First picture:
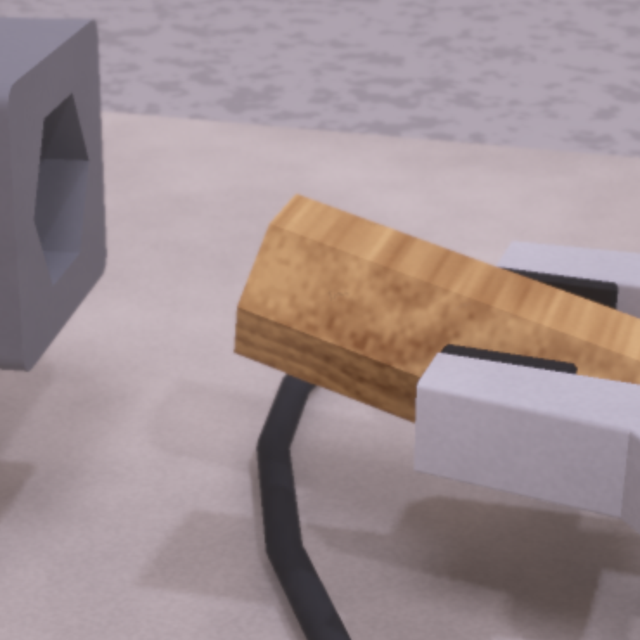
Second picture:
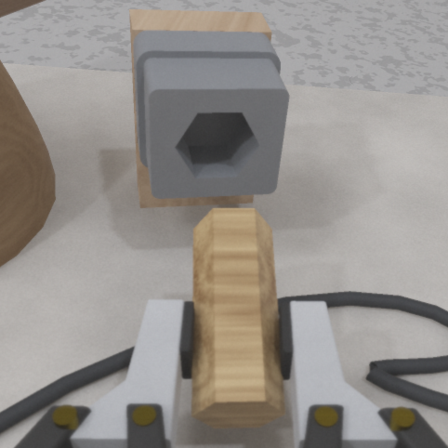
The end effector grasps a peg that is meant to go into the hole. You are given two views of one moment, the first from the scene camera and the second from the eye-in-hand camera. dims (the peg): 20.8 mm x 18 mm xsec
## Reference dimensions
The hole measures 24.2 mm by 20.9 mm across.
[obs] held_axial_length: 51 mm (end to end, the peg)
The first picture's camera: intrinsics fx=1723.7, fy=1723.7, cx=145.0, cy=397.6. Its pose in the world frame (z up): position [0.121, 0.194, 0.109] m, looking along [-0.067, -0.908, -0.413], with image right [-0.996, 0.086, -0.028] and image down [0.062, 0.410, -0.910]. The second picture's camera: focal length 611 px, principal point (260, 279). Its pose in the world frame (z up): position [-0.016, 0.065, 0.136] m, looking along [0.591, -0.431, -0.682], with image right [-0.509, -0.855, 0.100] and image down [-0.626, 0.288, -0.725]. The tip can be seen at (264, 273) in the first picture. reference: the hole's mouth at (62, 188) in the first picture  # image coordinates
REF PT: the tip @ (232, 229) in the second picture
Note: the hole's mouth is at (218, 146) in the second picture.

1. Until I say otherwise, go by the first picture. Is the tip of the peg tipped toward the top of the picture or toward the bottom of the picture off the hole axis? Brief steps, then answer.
Tip at (264, 273)
20 mm back along its center line: (419, 331)
If it were straight, that would be at (430, 282)
The difference has a component of 49.2 px toward the bottom of the picture
At about 8.4 px/mm, that's 49.2 / 8.4 = 5.9 mm
Its back end leans asin(5.9 / 20) = 17° that way, so its tip points toward the top of the picture
Answer: Up
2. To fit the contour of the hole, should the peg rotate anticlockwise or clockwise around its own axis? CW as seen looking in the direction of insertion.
Clockwise
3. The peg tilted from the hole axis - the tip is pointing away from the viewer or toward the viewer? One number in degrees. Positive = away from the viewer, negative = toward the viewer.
2
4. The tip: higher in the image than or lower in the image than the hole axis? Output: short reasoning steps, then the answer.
Tip at (264, 273), hole at (62, 188)
Gap along the axis ≈ 25.0 mm
Pushed straight in, it lands at (67, 261)
Its miss has a component of 72.7 px toward the bottom of the picture
Scale that way ≈ 8.11 px/mm
Offset = 72.7 / 8.11 = 9.0 mm
Answer: Lower
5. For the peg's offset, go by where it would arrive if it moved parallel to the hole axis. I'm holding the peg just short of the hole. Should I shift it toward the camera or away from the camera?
I should shift it toward the camera.
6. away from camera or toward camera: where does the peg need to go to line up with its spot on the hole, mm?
toward camera, 3.6 mm
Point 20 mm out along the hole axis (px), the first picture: (222, 196)
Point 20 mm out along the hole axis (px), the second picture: (230, 187)
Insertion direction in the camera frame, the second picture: [-0.21, -0.69, 0.70]
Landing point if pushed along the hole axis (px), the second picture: (217, 175)
